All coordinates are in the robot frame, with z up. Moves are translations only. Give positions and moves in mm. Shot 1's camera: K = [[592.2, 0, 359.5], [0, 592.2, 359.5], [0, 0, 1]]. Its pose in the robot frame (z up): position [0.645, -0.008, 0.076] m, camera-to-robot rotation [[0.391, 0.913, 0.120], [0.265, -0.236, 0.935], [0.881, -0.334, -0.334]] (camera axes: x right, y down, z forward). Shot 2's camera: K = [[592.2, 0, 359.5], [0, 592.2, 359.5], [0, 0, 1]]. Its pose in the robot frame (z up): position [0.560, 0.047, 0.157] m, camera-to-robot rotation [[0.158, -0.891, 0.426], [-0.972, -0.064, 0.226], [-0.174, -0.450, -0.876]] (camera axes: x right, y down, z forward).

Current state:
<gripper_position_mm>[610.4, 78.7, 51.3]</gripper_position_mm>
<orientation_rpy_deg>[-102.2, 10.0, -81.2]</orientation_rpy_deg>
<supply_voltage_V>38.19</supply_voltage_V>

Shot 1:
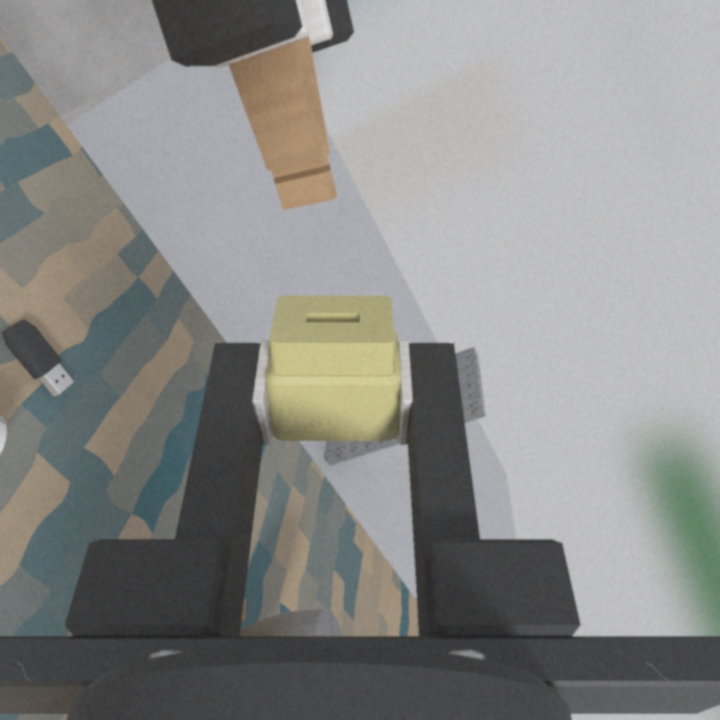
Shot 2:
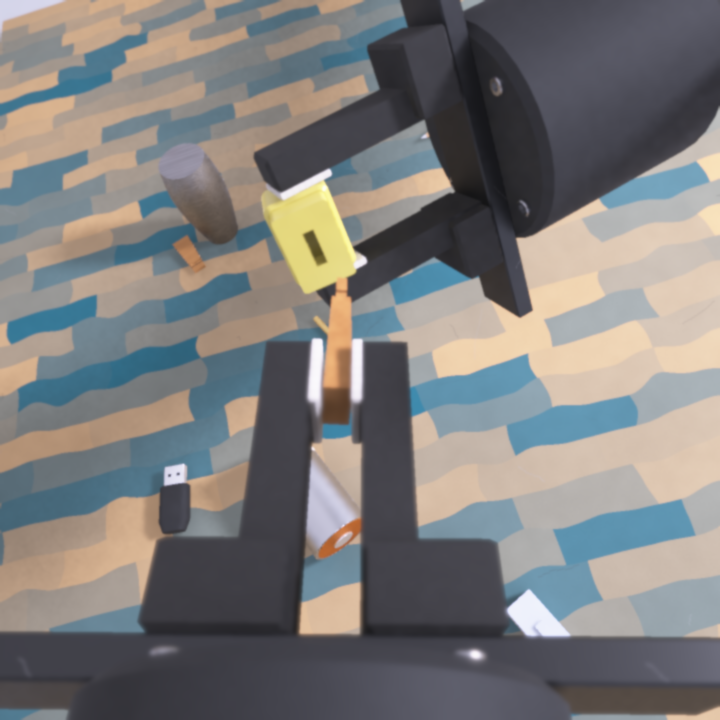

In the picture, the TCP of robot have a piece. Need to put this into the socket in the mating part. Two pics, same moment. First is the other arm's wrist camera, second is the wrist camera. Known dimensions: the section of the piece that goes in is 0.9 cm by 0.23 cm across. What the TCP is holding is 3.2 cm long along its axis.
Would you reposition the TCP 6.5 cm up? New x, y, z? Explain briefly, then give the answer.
Now at [610.4, 78.7, 51.3]
Move by [0.0, 0.0, 65.0]
x: 610.4 + 0.0 = 610.4
y: 78.7 + 0.0 = 78.7
z: 51.3 + 65.0 = 116.3
Answer: [610.4, 78.7, 116.3]

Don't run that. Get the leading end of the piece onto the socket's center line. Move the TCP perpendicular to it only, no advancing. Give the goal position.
[610.4, 81.5, 53.7]
